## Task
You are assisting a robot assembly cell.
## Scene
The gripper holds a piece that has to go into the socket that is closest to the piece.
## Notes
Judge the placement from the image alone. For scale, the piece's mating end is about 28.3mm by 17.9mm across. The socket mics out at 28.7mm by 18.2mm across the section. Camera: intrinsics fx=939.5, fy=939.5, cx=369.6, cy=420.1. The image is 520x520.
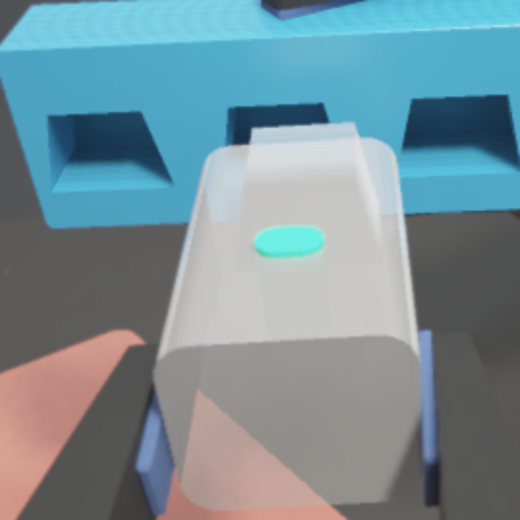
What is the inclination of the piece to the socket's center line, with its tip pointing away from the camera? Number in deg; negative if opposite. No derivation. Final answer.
2

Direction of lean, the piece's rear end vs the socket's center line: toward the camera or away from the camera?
Toward

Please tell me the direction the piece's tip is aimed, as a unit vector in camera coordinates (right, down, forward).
[-0.03, -0.65, 0.76]

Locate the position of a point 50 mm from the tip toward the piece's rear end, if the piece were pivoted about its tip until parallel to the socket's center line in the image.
[291, 305]

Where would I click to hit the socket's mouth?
[280, 144]

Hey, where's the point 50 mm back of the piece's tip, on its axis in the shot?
[301, 297]

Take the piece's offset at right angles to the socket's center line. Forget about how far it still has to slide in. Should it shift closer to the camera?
No

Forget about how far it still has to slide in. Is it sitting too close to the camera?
Yes

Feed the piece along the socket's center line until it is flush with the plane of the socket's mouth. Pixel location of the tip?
[311, 132]

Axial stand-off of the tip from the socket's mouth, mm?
15 mm

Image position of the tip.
[307, 165]

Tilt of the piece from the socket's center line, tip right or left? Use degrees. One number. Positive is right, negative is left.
-2

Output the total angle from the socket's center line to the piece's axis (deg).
3 deg
